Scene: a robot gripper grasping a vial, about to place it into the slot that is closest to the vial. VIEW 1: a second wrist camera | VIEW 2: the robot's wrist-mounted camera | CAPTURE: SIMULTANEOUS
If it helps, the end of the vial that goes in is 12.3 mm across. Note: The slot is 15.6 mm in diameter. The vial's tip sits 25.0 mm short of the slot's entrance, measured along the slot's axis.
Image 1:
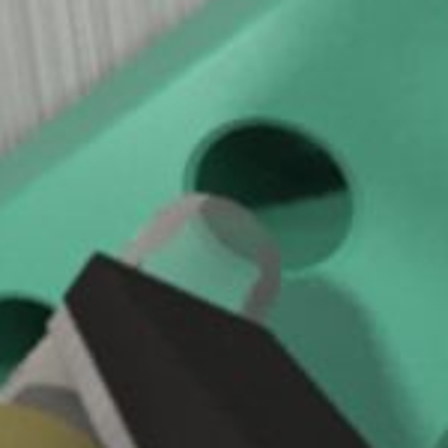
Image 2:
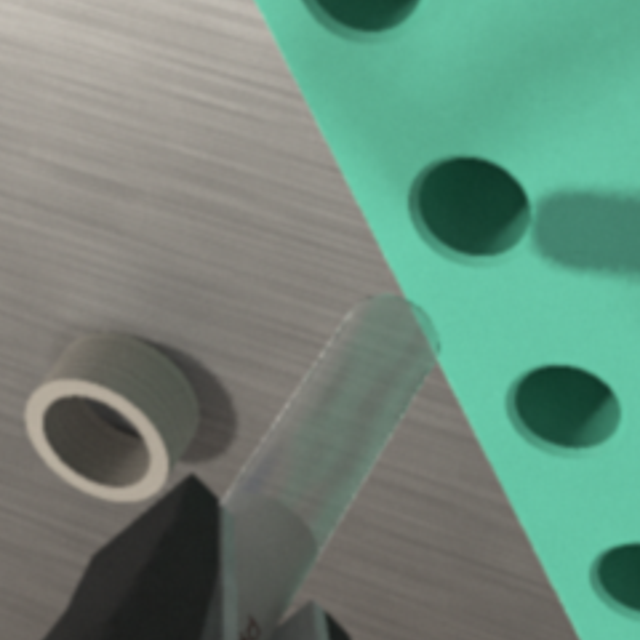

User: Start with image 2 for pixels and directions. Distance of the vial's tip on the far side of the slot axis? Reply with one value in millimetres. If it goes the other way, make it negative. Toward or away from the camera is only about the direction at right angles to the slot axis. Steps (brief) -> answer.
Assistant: Image 2: tip at (396, 331), slot at (471, 212)
Image 1: tip at (212, 258), slot at (271, 200)
Let g be the gap along the axis, d the offset away from image 2's camera, and s the offset to the right in image 2
s ≈ -1.5 mm
In image 2 it looks 17.1 mm out along the axis: 0.59 g + 0.81 d = 17.1
In image 1 it looks -3.2 mm across the axis (right is positive): -0.98 d + 0.2 s = -3.2
Solving: g = 24.9 mm, d = 3.0 mm
Answer: +3.0
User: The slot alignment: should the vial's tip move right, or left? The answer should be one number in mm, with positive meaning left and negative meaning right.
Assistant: -1.5
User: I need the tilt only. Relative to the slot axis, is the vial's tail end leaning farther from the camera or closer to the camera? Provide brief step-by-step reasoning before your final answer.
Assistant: If it were straight, the vial would be seen about 41° from end-on
It's seen about 44° from end-on
Its tail end leans 44 - 41 = 3° farther from the camera, so its tip points closer to the camera
Answer: Farther
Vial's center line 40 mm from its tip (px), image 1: (116, 398)
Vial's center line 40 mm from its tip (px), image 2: (256, 549)
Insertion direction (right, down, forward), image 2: [0.38, -0.64, 0.66]
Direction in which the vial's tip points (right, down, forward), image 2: [0.45, -0.65, 0.62]
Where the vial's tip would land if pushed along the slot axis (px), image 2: (453, 223)
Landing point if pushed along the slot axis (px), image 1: (242, 180)
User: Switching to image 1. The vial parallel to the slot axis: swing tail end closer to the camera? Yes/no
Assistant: No
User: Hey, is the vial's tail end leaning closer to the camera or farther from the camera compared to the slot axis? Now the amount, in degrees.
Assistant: Closer, 3°
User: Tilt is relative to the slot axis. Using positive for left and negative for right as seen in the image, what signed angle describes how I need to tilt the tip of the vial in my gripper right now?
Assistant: 4°
